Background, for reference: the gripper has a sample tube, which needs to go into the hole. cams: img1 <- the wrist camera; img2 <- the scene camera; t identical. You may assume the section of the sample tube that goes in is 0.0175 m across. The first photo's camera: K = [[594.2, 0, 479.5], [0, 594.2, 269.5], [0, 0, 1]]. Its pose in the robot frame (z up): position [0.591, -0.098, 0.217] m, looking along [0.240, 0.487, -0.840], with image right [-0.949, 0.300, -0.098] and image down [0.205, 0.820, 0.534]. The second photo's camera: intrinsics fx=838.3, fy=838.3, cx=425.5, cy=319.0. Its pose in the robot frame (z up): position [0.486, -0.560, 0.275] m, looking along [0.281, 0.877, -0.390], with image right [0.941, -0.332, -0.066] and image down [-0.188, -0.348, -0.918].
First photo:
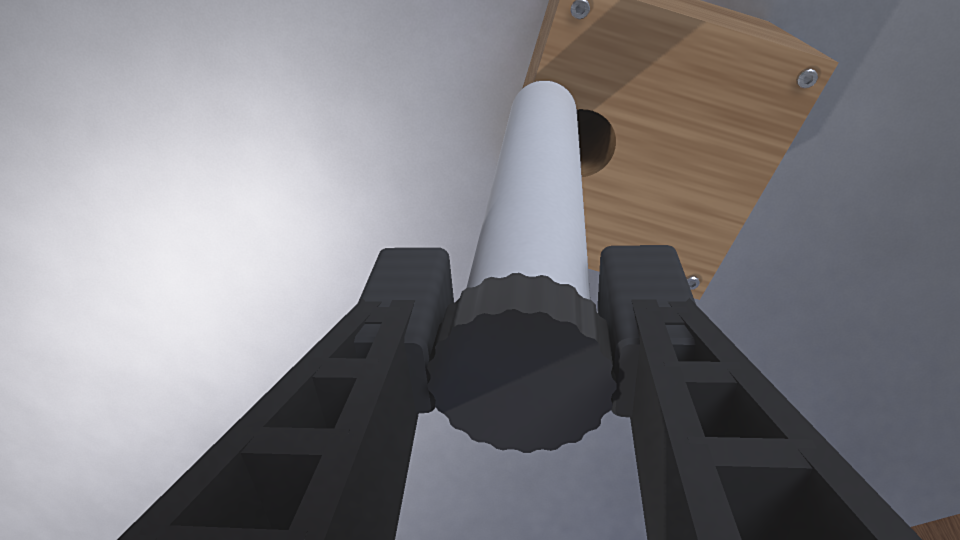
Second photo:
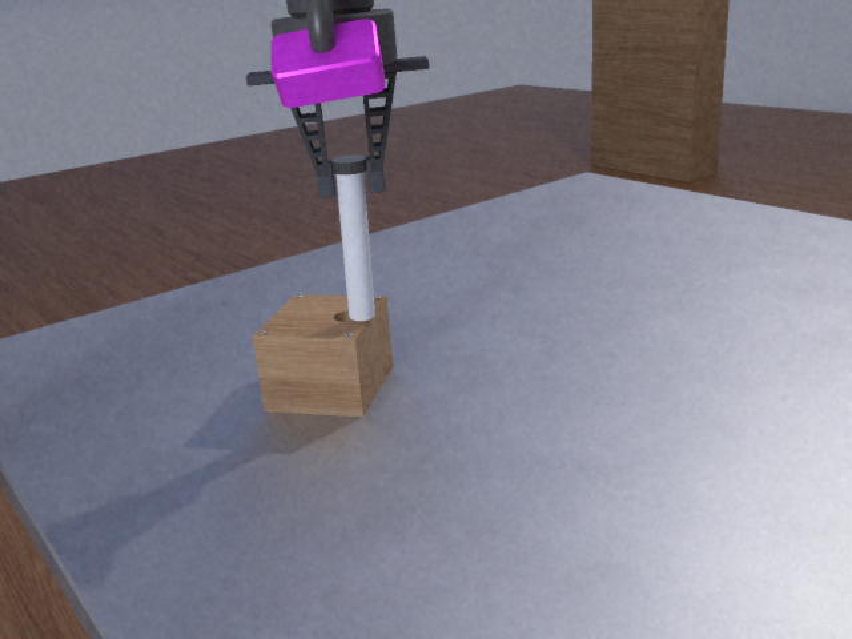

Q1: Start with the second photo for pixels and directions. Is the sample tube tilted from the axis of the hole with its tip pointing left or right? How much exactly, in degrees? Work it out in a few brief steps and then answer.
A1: Tip at (362, 316)
50 mm back along its center line: (356, 246)
If it were straight, that would be at (354, 246)
The difference has a component of 1.3 px right
At about 1.54 px/mm, that's 1.3 / 1.54 = 0.8 mm
Its tail end leans asin(0.8 / 50) = 1° that way, so its tip points left
Answer: 1° left
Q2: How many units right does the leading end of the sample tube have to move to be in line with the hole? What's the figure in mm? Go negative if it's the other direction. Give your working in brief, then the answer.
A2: Tip at (362, 316), hole at (347, 316)
Gap along the axis ≈ 2.6 mm
Pushed straight in, it lands at (362, 320)
Its miss has a component of 14.3 px right
Scale that way ≈ 1.47 px/mm
Offset = 14.3 / 1.47 = 9.7 mm
Answer: -9.7
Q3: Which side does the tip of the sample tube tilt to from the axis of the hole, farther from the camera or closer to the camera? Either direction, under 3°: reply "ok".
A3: ok
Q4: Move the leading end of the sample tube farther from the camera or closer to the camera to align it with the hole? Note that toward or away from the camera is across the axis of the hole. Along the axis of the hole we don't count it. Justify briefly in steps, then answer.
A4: The second photo: tip at (362, 316), hole at (347, 316)
The first photo: tip at (543, 112), hole at (579, 144)
Let g be the gap along the axis, d the offset away from the second photo's camera, and s the offset to the right in the second photo
s ≈ 9.7 mm
In the second photo it looks -1.5 mm out along the axis: 0.93 g + 0.38 d = -1.5
In the first photo it looks -9.7 mm out along the axis: 0.35 g + 0.93 d - 0.11 s = -9.7
Solving: g = 2.6 mm, d = -10.3 mm
Answer: Farther
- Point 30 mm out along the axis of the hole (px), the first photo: (585, 189)
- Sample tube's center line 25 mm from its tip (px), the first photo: (540, 144)
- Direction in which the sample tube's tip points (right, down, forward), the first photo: [0.12, -0.52, 0.85]
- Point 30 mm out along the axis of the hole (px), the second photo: (343, 274)
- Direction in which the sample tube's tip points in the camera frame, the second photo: [0.05, 0.91, 0.41]
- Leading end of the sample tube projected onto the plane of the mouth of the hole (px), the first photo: (543, 109)
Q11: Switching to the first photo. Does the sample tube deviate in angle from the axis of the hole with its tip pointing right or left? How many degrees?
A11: 1° right
